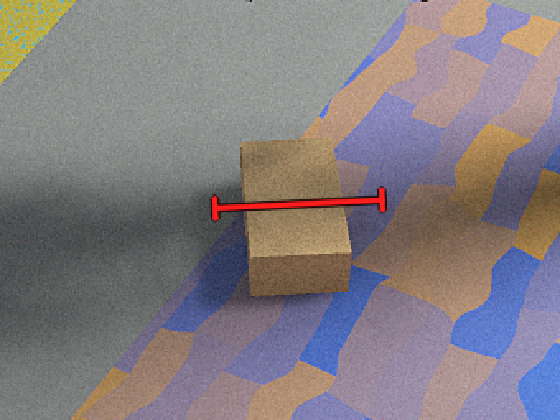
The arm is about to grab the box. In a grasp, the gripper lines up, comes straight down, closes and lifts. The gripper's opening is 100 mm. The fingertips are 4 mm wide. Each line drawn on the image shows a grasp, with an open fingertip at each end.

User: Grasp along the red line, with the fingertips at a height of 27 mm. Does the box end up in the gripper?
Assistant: Yes.
